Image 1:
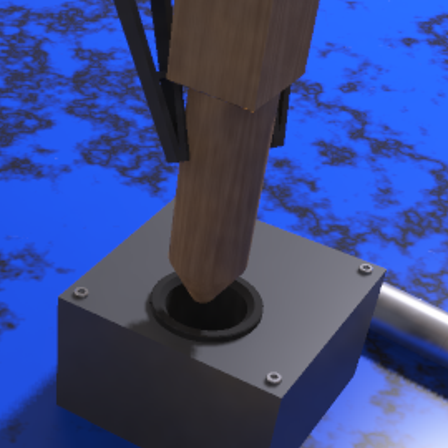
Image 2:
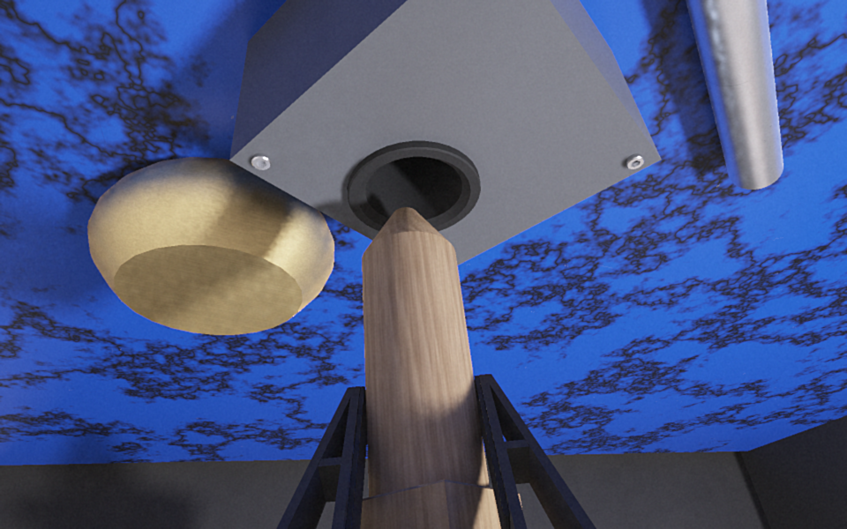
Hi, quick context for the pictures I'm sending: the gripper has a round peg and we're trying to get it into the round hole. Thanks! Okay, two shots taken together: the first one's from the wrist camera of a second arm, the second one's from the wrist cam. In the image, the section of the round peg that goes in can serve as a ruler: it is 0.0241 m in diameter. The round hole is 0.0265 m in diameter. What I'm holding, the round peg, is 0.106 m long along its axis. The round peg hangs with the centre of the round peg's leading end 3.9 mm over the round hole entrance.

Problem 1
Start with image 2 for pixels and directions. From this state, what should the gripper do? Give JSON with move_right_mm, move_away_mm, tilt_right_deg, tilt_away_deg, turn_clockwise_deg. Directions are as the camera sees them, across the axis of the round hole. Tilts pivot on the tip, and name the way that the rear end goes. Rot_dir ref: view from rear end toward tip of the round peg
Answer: {"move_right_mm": 3.1, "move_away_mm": -2.4, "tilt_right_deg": 0, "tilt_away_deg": -1, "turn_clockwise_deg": 0}
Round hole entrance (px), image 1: (206, 300)
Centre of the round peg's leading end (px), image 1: (202, 296)
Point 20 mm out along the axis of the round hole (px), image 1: (214, 247)
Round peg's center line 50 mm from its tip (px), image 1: (224, 152)
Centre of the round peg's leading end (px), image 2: (405, 214)
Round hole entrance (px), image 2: (414, 197)
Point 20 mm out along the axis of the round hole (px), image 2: (420, 257)
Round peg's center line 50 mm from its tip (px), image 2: (420, 393)
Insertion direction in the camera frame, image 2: [-0.08, -0.83, 0.55]
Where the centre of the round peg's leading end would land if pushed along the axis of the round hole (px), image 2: (404, 203)
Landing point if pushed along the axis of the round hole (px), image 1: (200, 306)

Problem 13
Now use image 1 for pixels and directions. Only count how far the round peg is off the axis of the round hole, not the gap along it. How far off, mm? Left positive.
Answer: 1.6 mm

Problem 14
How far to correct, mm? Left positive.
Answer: -1.6 mm

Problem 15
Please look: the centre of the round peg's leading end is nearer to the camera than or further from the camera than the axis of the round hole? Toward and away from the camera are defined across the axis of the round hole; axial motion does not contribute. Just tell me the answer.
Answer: Nearer

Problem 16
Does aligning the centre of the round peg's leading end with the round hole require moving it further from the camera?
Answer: Yes
